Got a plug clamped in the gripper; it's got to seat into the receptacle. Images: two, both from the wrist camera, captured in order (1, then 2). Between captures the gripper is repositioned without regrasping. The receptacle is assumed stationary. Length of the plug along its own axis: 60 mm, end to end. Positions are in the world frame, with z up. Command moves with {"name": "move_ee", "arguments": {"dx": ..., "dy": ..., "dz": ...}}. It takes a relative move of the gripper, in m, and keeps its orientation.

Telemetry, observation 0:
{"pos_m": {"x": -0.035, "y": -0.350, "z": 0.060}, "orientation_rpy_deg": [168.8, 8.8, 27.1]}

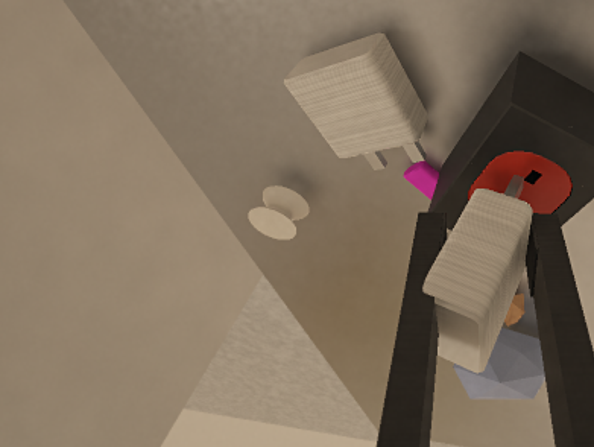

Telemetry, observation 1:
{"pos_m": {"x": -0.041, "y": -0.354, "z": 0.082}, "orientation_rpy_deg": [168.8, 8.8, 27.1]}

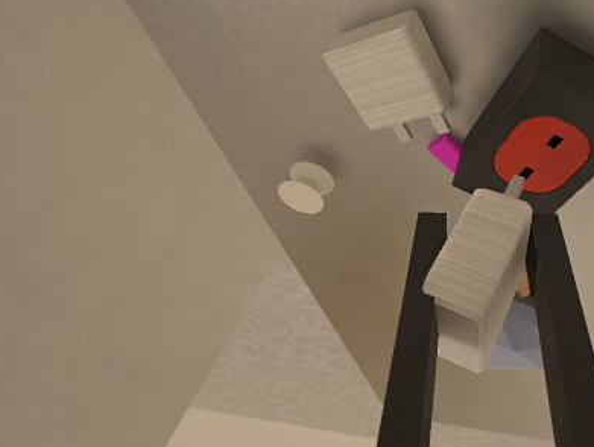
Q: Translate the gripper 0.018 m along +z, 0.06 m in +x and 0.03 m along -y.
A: {"name": "move_ee", "arguments": {"dx": 0.060, "dy": -0.030, "dz": 0.018}}

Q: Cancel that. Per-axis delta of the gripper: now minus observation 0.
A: {"x": -0.006, "y": -0.004, "z": 0.022}
